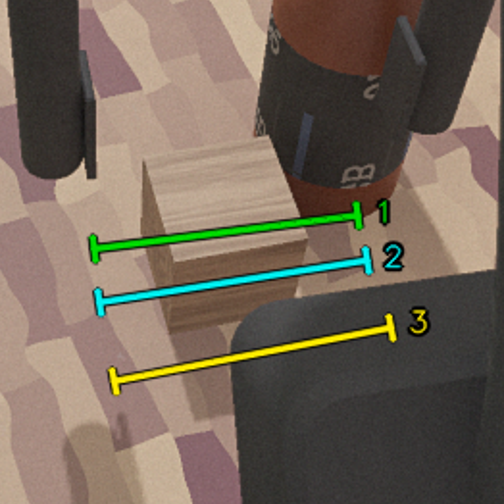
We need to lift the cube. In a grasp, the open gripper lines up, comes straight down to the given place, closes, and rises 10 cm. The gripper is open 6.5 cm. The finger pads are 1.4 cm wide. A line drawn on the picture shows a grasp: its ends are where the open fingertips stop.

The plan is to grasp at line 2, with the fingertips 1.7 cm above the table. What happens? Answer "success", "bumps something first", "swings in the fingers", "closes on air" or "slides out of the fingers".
success
